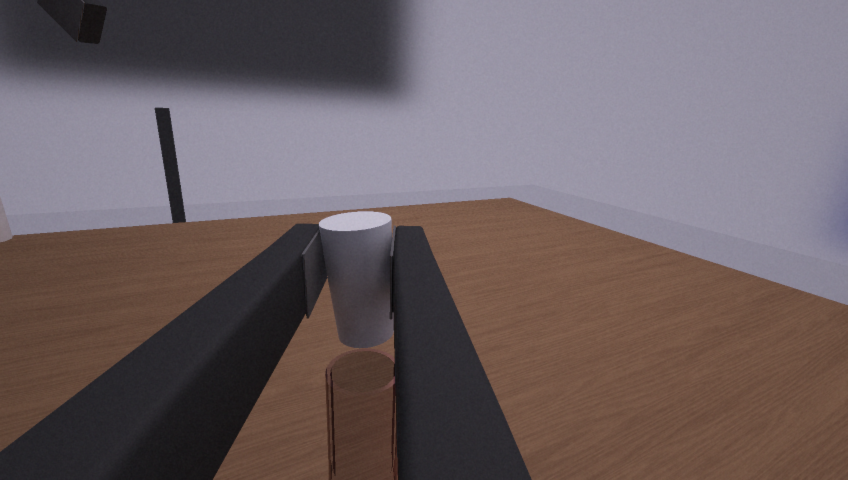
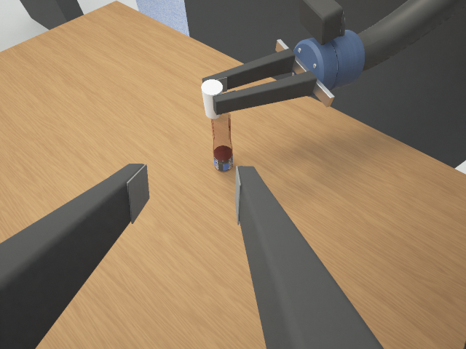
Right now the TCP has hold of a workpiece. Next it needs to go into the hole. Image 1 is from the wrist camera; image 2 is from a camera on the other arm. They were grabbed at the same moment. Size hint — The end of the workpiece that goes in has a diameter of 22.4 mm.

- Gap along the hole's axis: 9.4 mm
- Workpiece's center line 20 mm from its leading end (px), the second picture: [212, 101]
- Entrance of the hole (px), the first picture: [363, 370]
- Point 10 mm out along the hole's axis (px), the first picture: [363, 345]
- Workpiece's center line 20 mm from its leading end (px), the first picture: [361, 282]
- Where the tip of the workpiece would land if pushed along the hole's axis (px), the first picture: [366, 354]
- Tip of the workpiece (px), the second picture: [213, 112]
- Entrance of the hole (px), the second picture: [220, 116]
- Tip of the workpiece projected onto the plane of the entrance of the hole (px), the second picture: [214, 118]

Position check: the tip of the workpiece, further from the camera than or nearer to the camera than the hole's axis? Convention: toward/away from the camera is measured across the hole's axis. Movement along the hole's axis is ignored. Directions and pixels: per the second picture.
Nearer

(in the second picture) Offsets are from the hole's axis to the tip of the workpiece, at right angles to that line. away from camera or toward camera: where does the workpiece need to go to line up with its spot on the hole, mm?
away from camera, 2.9 mm
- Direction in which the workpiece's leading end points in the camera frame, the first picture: [0.04, 0.95, 0.32]
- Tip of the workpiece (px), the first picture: [366, 332]

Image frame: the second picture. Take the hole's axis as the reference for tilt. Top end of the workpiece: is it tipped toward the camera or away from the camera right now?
toward

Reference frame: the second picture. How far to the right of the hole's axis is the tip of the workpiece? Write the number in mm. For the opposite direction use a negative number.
-8.8

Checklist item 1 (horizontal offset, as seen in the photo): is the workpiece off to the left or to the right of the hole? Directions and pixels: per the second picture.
Left
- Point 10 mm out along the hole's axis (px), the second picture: [220, 110]

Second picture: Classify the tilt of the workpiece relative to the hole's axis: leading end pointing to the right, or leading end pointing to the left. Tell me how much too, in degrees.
1° left
